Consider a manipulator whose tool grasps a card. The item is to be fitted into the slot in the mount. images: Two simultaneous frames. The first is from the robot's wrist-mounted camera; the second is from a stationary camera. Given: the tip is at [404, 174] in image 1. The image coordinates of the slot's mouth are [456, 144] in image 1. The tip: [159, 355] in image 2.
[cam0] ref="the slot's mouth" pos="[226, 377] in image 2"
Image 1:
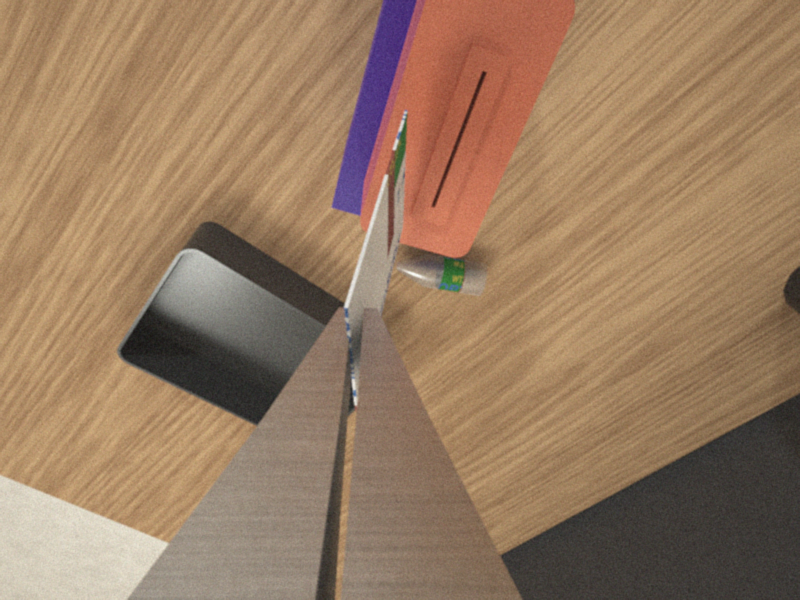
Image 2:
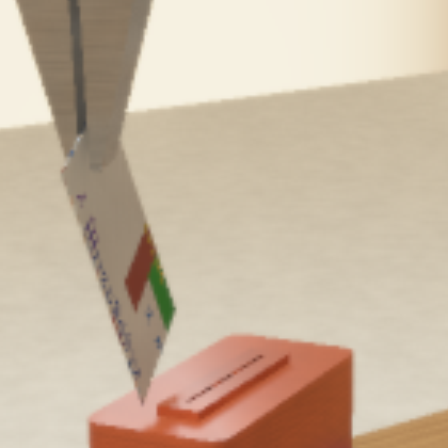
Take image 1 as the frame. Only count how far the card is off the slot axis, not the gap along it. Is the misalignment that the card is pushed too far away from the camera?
Yes

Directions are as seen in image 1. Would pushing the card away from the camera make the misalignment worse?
Yes

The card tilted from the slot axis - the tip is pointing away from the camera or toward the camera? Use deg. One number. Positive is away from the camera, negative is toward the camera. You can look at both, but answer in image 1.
-15

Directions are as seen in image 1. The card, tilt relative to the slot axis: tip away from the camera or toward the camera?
toward

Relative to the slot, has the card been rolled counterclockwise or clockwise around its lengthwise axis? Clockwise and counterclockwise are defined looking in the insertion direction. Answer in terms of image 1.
counterclockwise

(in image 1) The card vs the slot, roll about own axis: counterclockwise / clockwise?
counterclockwise
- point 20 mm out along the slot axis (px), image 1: [463, 161]
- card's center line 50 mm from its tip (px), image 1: [377, 271]
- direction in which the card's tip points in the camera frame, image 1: [0.17, -0.77, 0.61]
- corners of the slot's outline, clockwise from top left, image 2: [185, 401], [259, 355], [263, 356], [190, 401]
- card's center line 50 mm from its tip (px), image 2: [116, 228]
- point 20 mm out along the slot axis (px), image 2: [225, 320]
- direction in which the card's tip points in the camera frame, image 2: [0.23, 0.83, 0.52]
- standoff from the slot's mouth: 10 mm
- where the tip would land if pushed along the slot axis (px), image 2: [160, 383]
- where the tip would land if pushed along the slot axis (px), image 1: [403, 166]

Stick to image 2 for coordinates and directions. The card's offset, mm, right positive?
-22 mm

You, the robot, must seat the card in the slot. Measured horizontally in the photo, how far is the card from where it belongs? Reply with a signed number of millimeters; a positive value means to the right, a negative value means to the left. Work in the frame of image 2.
-22 mm
